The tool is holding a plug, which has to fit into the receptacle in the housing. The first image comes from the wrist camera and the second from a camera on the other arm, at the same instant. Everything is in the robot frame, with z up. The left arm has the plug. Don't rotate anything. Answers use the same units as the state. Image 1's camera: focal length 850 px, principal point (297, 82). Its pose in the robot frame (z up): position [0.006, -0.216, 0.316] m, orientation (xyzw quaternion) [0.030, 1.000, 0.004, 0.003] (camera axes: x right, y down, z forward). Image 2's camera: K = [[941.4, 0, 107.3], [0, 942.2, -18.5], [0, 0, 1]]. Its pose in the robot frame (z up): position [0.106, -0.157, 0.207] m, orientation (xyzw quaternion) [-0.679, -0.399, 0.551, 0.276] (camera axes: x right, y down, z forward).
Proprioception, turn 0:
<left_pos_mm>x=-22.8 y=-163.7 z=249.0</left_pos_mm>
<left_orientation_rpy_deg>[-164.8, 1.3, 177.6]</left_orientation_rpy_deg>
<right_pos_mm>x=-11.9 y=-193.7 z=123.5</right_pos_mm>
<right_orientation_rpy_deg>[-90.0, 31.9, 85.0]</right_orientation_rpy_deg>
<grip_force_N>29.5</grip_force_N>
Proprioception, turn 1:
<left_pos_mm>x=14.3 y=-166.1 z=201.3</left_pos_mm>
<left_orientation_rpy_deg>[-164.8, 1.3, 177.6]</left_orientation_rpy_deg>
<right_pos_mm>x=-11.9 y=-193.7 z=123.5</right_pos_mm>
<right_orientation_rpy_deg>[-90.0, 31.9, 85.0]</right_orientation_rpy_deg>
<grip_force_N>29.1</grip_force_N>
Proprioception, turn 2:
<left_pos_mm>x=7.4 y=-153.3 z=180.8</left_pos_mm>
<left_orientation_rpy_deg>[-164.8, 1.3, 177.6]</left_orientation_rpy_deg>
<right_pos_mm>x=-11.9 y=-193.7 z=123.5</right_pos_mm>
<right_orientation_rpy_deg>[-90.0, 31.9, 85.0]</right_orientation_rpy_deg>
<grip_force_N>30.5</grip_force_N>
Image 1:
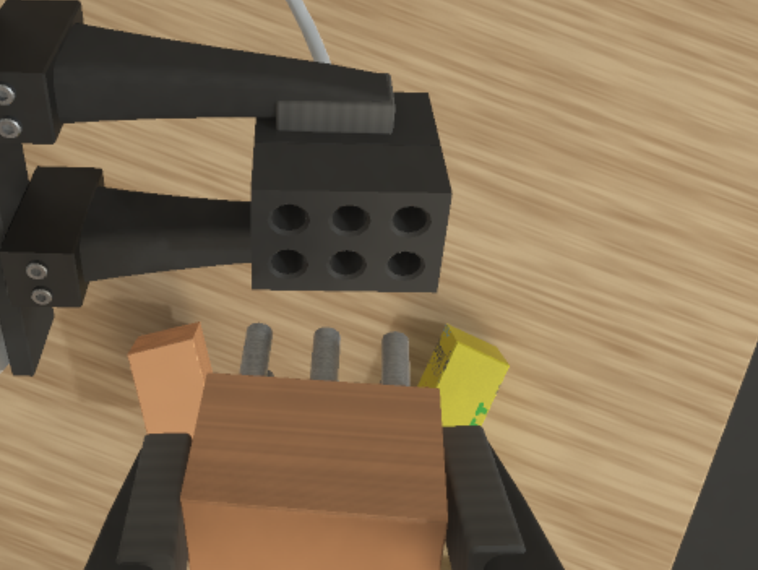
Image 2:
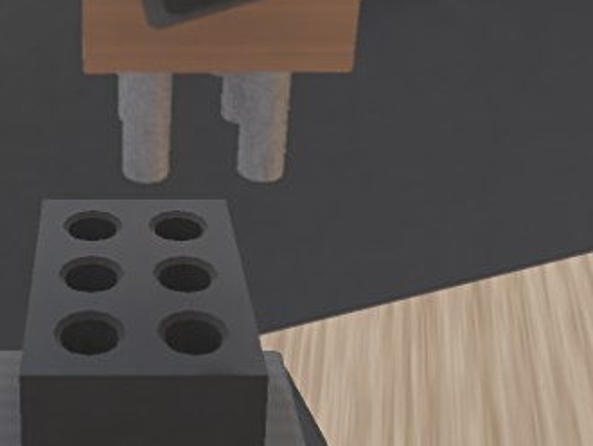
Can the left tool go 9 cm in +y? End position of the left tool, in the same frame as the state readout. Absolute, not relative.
x=7.4 y=-63.3 z=180.8
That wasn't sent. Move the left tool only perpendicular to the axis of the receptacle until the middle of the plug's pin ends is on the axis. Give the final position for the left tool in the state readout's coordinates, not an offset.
x=2.2 y=-157.8 z=183.7
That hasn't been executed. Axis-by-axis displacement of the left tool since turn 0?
x=30.2 y=10.4 z=-68.2
